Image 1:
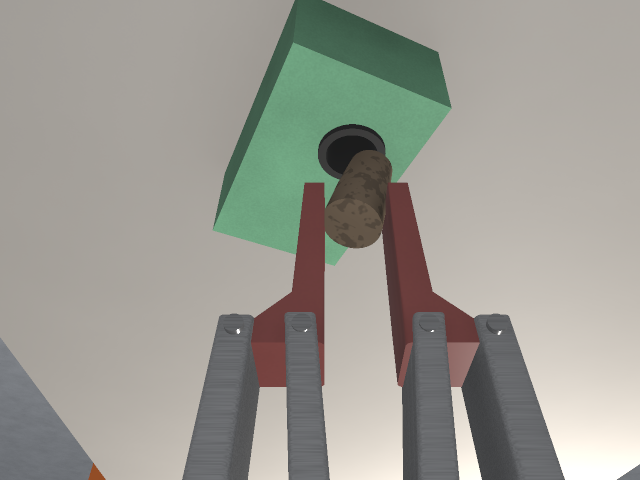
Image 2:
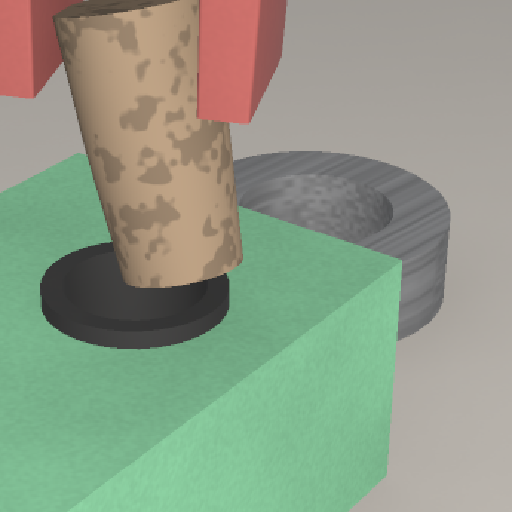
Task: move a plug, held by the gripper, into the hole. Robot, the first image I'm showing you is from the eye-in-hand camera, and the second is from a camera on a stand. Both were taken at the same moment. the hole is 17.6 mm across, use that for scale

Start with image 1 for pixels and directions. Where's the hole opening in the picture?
(351, 156)
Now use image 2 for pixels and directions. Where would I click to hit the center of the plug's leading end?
(183, 267)
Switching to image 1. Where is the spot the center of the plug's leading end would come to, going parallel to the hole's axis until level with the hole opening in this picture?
(370, 161)
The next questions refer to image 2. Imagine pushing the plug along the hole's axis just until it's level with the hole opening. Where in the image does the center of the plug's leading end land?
(183, 298)
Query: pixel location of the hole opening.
(135, 283)
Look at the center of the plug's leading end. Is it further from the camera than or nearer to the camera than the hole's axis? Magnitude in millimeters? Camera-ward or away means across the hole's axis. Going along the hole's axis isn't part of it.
nearer, 3.6 mm
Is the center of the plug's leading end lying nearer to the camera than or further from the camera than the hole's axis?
nearer
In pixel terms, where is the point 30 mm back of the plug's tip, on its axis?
(133, 15)
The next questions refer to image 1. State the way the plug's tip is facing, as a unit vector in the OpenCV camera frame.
[0.24, -0.60, 0.77]
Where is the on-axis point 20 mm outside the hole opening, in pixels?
(352, 197)
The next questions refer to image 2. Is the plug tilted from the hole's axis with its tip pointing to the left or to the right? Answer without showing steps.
right
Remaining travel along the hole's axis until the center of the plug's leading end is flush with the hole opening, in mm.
4.1 mm
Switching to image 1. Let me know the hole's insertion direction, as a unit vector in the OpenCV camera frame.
[0.02, -0.74, 0.67]
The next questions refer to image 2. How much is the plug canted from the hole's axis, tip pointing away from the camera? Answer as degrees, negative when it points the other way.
-13
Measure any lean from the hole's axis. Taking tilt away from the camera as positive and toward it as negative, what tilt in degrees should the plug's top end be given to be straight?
-13°
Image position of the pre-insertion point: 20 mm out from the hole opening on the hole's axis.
(132, 131)
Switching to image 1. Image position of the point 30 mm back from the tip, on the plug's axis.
(352, 221)
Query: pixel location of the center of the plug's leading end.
(370, 169)
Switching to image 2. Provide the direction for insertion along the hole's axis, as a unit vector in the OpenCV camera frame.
[-0.05, 0.84, 0.54]
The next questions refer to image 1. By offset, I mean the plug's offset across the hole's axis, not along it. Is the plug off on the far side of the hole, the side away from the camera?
Yes
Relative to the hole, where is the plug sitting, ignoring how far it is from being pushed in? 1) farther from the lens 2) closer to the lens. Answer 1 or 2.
1
